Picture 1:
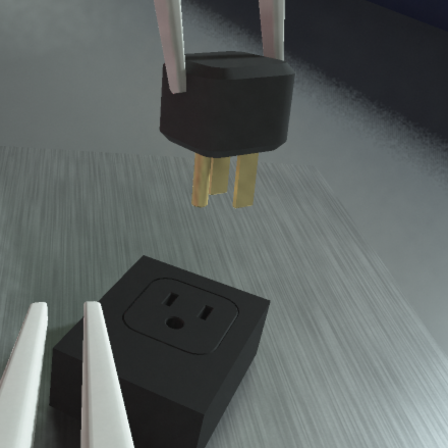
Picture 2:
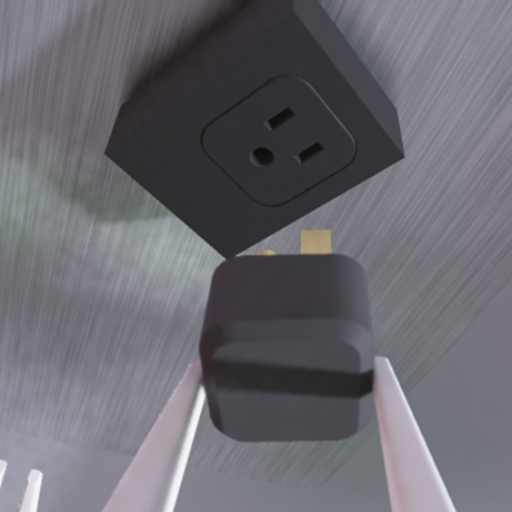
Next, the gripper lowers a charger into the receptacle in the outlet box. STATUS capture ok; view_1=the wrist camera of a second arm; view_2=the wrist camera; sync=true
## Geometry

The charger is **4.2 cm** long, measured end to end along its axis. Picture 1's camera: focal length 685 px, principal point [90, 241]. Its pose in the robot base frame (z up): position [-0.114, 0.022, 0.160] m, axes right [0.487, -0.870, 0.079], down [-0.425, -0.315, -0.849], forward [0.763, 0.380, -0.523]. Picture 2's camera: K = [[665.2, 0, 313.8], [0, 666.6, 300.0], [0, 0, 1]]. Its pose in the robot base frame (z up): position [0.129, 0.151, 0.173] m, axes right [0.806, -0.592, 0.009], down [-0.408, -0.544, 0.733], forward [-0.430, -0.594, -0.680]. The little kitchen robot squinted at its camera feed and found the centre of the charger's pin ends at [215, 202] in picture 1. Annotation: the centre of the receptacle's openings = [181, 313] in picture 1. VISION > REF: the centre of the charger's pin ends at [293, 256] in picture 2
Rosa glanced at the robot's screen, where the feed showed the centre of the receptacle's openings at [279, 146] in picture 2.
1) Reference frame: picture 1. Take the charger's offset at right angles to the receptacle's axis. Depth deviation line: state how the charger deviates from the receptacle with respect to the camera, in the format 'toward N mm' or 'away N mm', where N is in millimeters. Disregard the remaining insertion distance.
away 1.9 mm

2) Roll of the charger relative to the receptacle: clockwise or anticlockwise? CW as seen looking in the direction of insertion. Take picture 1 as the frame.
clockwise

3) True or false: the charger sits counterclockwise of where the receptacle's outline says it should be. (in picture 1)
False.

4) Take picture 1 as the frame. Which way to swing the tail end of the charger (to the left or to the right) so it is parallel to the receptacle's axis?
right

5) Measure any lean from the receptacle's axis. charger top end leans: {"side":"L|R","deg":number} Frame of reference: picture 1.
{"side":"L","deg":6}

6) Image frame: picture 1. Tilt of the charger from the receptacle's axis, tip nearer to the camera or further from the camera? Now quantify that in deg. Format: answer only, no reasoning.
nearer, 7 degrees

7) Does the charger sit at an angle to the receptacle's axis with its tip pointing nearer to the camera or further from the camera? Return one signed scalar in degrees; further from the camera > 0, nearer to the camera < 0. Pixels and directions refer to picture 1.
-7
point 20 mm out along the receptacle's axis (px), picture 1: [191, 262]
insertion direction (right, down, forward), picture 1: [-0.08, 0.85, 0.52]
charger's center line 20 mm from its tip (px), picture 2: [291, 314]
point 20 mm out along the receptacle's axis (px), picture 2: [276, 193]
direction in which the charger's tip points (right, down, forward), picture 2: [-0.01, -0.62, 0.79]
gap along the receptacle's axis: 41.4 mm
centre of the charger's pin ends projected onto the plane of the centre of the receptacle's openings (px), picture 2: [295, 148]
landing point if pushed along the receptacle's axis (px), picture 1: [193, 312]

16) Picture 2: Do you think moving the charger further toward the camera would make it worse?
No

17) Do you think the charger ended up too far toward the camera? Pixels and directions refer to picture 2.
No
